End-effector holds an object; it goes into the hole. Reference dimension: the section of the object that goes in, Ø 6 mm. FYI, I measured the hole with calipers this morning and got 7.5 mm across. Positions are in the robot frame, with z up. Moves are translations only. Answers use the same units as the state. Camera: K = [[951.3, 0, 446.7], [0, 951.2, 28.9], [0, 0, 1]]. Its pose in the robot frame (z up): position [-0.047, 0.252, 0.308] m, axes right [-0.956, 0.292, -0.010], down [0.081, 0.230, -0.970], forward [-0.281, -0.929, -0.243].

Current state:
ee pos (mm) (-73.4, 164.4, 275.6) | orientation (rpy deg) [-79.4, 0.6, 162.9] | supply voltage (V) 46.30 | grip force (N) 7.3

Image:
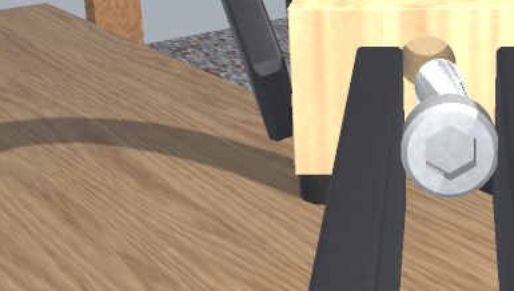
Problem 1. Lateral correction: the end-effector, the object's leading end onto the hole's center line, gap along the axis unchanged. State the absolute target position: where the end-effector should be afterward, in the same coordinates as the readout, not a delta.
(-72.0, 164.0, 275.5)
